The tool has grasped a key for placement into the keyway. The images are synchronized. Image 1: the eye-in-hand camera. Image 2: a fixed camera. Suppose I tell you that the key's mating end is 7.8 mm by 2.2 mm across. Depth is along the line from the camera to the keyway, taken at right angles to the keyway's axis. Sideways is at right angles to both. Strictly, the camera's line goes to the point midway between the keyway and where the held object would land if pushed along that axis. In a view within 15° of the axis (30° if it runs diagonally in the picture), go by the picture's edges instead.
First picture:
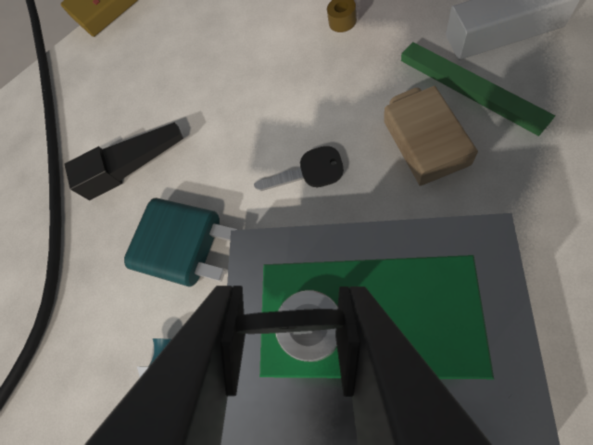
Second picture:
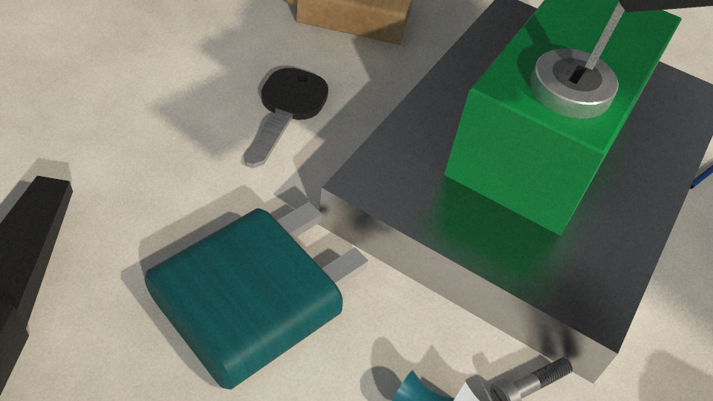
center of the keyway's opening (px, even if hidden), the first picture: (308, 324)
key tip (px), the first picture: (300, 330)
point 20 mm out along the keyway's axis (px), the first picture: (296, 317)
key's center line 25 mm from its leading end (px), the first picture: (295, 326)
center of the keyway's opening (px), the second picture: (577, 74)
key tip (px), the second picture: (589, 66)
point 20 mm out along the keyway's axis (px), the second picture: (603, 14)
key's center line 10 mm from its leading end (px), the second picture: (606, 35)
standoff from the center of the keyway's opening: 5 mm
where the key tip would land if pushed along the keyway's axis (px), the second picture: (583, 81)
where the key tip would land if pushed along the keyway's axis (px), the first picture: (303, 331)
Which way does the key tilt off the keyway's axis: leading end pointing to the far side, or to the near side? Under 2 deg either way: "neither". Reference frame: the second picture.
near side
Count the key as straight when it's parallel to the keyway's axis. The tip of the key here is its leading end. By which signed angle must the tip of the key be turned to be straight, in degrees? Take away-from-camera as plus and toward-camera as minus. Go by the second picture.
+7°
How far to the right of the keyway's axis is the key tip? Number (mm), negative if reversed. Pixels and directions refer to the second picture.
2
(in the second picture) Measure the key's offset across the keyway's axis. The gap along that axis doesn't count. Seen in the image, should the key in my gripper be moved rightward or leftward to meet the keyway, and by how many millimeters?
Leftward, 2 mm
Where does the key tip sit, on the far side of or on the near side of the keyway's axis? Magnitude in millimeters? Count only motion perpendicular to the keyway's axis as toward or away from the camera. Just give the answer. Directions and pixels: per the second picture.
2 mm to the near side
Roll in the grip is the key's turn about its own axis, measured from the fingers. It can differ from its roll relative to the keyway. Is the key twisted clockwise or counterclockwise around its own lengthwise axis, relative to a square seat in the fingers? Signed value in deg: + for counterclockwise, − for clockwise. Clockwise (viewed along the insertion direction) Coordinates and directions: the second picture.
4
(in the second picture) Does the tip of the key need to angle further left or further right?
Further right
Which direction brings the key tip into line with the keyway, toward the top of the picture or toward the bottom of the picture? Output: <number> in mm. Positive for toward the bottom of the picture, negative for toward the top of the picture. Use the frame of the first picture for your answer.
-2
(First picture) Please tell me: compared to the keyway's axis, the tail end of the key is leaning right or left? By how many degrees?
7 deg right
